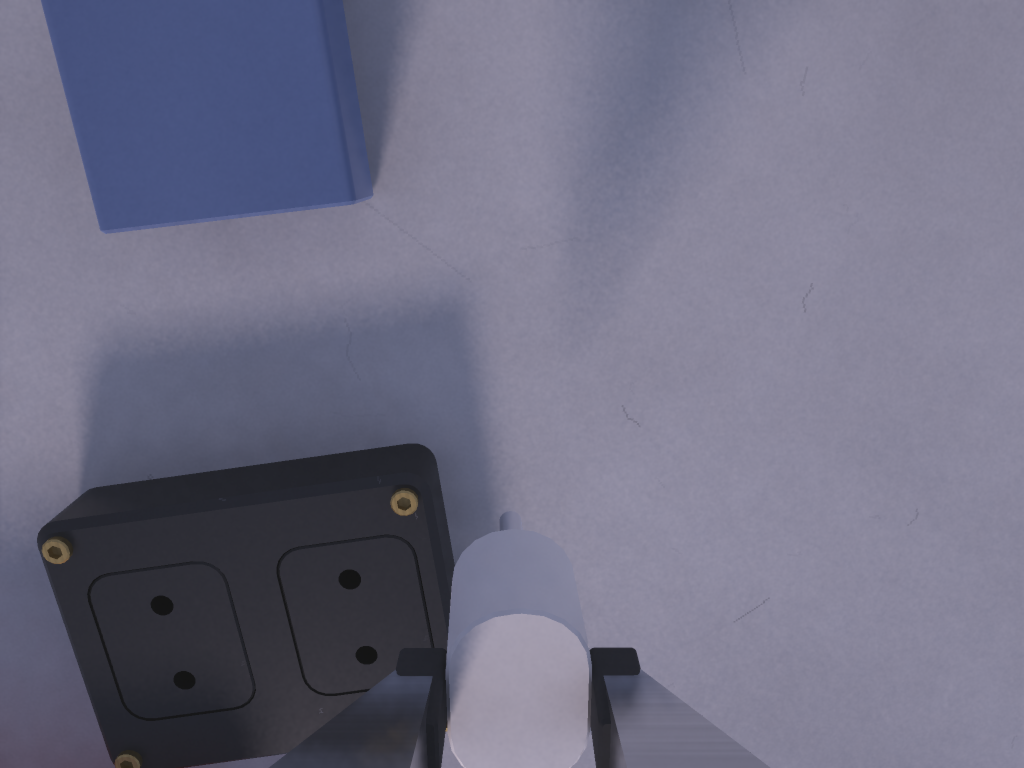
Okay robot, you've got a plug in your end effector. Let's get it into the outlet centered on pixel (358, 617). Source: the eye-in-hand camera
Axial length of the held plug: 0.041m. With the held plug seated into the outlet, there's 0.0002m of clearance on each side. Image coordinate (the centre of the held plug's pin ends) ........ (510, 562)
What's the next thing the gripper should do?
Twist the plug 7° counterclockwise, as seen from its tail end. Move the plug 30.0 mm left and 22.5 mm away from the camera. Then guide it straight in.
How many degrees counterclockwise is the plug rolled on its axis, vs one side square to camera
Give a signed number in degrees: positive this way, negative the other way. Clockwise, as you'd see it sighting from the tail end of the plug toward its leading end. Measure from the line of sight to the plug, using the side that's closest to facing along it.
-3
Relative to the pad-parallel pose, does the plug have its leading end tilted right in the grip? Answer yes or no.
no
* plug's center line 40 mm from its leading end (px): (519, 699)
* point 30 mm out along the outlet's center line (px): (332, 712)
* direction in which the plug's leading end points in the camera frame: [-0.03, -0.30, 0.95]
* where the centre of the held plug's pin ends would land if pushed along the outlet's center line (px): (509, 540)
